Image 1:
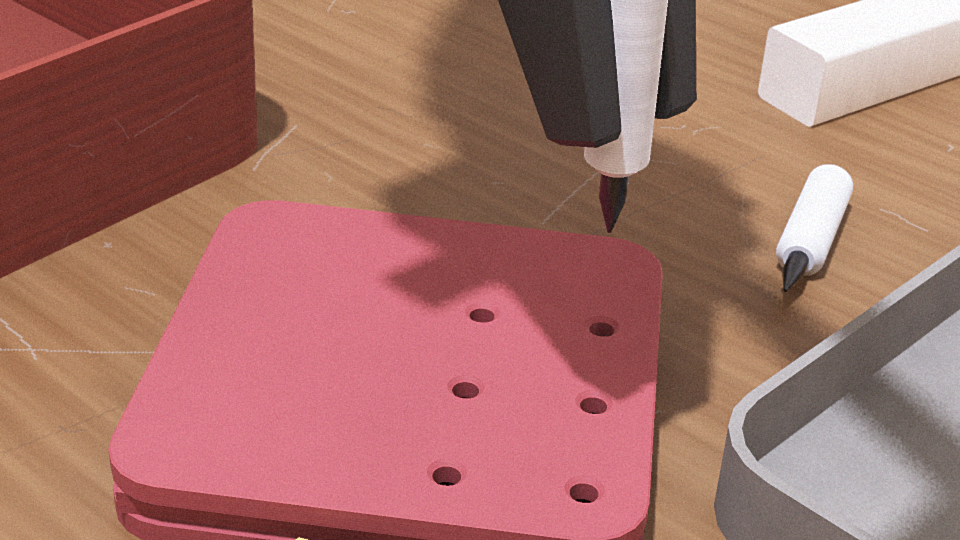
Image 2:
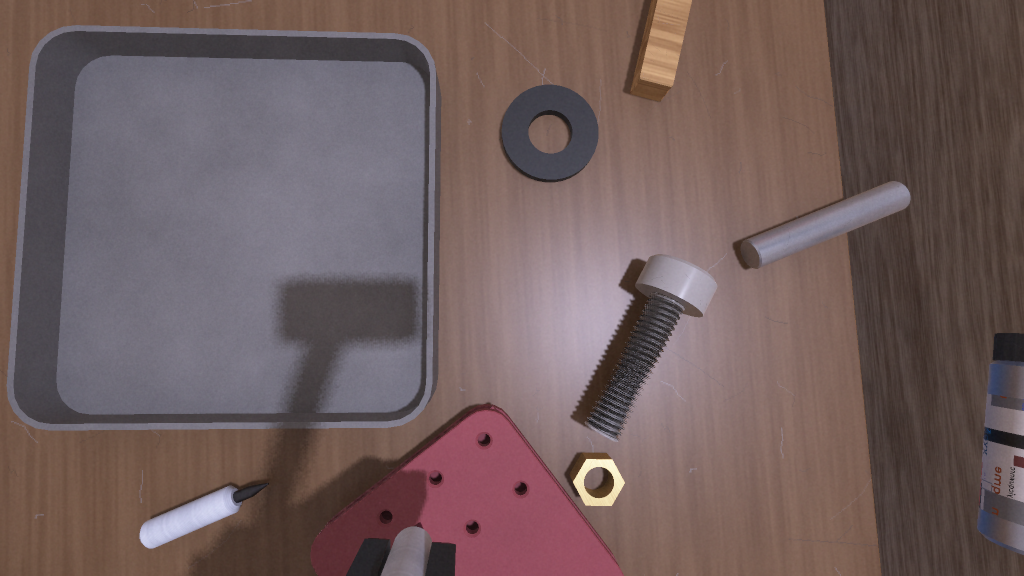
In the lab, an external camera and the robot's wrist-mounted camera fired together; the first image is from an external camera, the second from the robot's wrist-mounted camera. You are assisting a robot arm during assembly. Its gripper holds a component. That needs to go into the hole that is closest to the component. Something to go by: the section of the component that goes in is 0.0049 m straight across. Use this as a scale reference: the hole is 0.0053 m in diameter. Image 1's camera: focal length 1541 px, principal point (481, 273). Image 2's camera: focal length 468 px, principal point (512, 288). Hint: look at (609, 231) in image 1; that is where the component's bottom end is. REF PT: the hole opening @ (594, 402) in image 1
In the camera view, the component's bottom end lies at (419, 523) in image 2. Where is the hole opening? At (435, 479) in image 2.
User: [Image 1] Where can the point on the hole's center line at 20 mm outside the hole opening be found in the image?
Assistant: (603, 318)
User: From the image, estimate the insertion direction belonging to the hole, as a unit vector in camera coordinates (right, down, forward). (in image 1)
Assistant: [-0.05, 0.82, 0.57]
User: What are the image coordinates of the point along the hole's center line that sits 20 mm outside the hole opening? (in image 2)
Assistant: (428, 497)
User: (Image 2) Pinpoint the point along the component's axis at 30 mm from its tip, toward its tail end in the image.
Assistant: (405, 572)
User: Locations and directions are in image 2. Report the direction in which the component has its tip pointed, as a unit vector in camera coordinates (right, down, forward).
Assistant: [-0.07, 0.07, 0.99]
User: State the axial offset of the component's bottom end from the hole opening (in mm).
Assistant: 38.5 mm
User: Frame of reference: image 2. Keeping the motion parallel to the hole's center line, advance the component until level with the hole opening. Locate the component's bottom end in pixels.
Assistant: (434, 482)
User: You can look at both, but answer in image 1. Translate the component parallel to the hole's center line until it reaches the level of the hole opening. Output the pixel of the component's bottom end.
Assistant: (590, 398)
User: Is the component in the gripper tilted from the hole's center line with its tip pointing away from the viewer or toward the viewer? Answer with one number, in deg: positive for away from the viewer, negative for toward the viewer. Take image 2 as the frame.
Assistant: 1
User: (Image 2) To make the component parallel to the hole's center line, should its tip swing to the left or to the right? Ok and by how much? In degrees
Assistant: right, 1°
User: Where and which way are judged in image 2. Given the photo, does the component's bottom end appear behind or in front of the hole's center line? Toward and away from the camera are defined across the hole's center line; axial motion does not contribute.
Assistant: behind
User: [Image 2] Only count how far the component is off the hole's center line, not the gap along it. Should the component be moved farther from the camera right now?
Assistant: No
